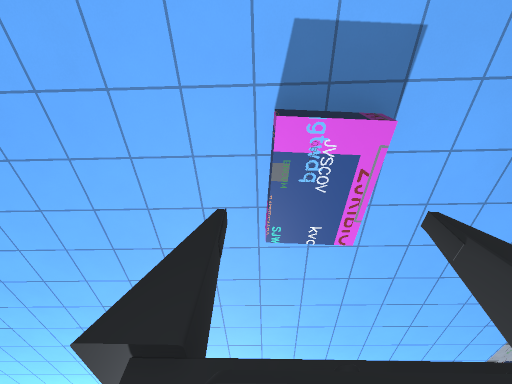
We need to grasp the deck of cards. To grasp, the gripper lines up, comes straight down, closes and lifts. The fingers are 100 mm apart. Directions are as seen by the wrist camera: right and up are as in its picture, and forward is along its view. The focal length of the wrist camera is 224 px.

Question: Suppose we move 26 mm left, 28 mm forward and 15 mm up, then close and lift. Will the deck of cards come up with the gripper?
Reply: No.

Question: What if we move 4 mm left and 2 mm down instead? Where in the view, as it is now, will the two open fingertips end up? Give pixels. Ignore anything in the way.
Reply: (218, 220) and (415, 223)
